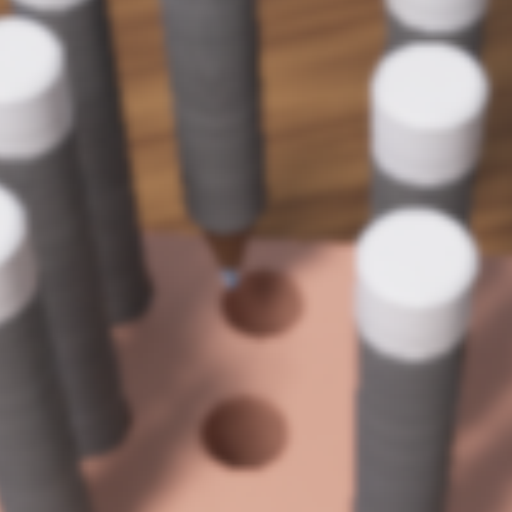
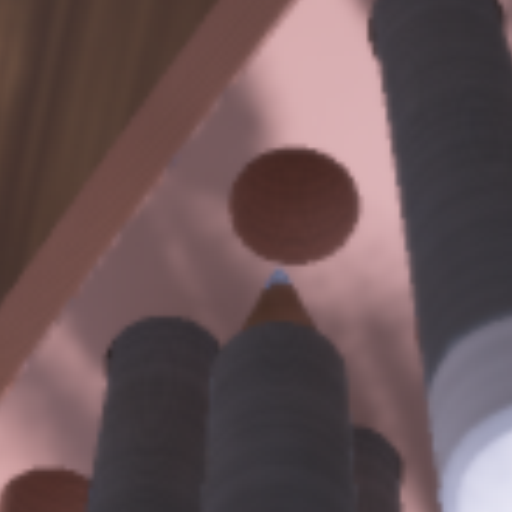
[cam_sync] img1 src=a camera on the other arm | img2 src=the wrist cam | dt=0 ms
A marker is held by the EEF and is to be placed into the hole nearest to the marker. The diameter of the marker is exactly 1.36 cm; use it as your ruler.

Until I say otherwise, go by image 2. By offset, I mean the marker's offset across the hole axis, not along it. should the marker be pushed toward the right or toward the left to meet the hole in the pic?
toward the right
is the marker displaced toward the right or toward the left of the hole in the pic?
toward the left
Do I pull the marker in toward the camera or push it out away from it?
Pull it in toward the camera, 4.7 mm.
